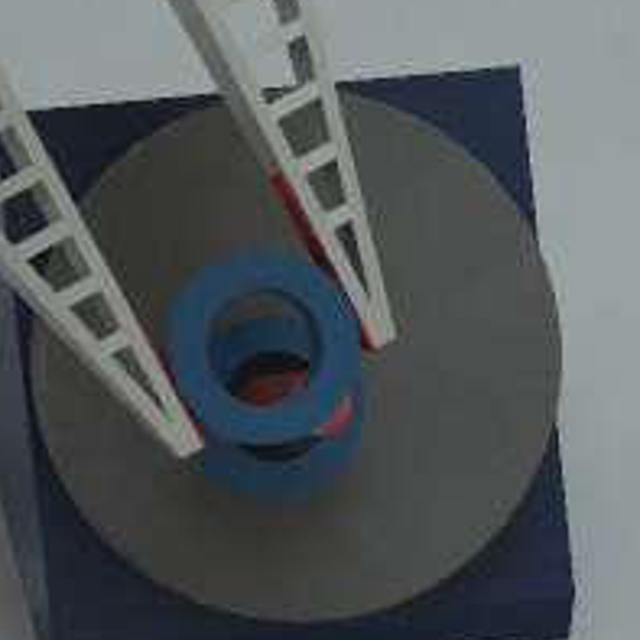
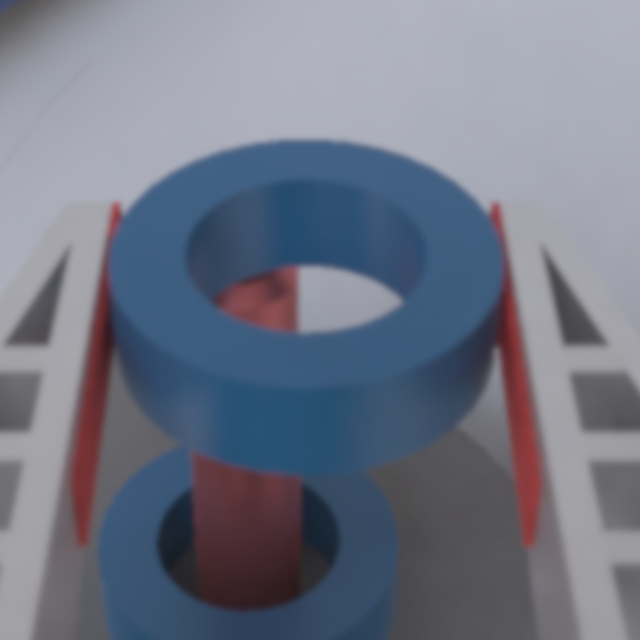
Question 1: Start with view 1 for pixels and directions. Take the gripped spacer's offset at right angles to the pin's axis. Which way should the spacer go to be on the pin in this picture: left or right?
right
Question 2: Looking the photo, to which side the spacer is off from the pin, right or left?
Left
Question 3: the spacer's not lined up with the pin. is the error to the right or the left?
to the left
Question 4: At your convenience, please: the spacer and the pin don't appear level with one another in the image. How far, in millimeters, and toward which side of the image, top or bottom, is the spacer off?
Toward the top, 7 mm
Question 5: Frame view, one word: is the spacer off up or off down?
up
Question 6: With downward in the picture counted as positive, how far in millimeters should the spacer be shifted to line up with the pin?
+7 mm
